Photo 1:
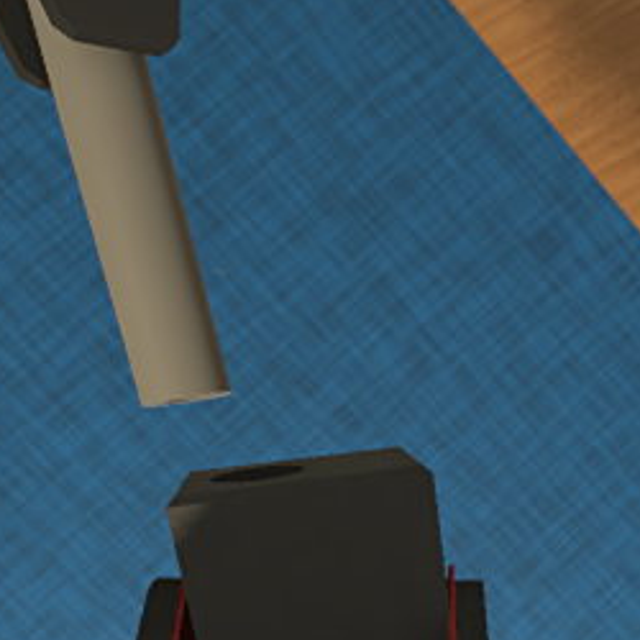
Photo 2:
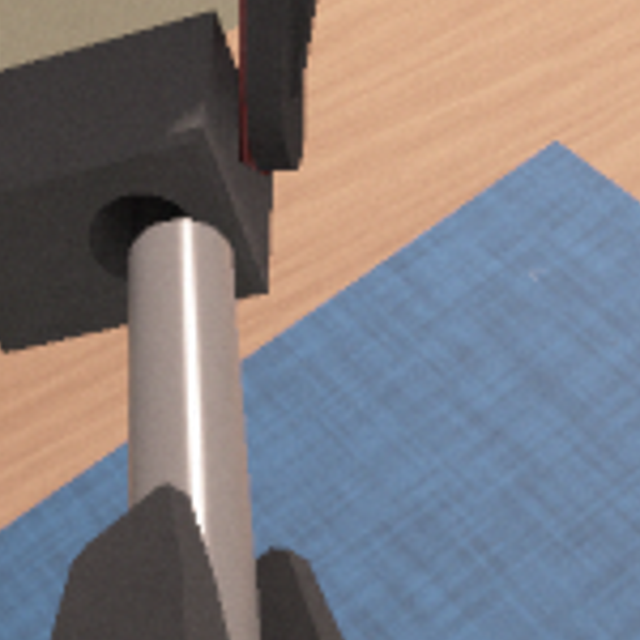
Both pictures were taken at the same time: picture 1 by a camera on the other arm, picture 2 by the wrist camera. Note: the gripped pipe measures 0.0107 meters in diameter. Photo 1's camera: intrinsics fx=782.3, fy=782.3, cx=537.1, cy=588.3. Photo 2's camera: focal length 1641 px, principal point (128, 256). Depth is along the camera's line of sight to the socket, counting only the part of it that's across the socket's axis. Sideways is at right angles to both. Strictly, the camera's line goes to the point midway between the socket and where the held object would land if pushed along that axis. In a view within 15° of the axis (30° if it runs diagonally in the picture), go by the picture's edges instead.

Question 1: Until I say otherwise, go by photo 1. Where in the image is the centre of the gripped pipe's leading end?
(188, 399)
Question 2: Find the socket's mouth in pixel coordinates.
(258, 473)
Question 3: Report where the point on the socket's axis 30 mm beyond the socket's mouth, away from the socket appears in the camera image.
(211, 232)
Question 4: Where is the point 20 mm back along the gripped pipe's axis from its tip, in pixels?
(142, 229)
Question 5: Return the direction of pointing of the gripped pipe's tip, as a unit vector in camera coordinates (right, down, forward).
[0.17, 0.96, 0.23]
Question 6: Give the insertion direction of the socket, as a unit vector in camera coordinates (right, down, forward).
[0.08, 0.94, 0.32]
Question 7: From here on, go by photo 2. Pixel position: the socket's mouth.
(143, 240)
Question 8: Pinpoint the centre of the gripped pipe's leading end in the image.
(180, 260)
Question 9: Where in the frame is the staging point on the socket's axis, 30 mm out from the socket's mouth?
(115, 423)
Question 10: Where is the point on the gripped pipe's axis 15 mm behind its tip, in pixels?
(184, 363)
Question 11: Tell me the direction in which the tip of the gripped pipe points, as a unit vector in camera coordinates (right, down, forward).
[0.00, -0.65, 0.76]
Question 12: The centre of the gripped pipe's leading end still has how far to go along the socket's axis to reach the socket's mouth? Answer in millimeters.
10.7 mm
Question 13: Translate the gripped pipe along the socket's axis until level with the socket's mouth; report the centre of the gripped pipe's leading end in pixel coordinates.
(187, 201)
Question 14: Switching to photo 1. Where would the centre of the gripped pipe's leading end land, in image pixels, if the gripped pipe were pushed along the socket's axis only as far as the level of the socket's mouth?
(206, 483)
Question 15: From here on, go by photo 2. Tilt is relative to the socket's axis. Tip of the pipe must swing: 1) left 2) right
2
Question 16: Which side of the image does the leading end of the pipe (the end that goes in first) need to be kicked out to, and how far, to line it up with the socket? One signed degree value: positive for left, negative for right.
-6°
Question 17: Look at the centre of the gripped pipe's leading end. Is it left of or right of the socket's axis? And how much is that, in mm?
4.1 mm right
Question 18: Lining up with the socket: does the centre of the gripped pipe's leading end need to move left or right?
Left
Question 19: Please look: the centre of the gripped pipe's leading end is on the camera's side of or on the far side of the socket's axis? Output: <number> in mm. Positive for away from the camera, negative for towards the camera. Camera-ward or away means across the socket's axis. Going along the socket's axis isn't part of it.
-5.9
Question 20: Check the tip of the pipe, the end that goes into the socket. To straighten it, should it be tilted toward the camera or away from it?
Away from it
